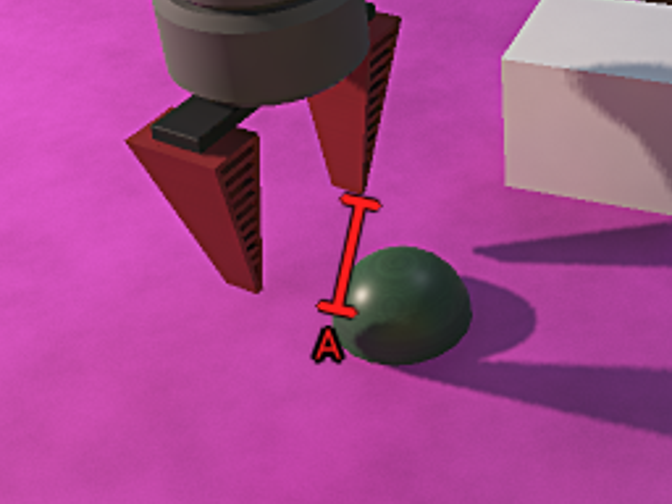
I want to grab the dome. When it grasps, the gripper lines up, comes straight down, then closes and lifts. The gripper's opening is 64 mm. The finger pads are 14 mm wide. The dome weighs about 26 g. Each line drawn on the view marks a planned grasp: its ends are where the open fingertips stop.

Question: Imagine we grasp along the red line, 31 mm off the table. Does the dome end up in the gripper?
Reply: No.
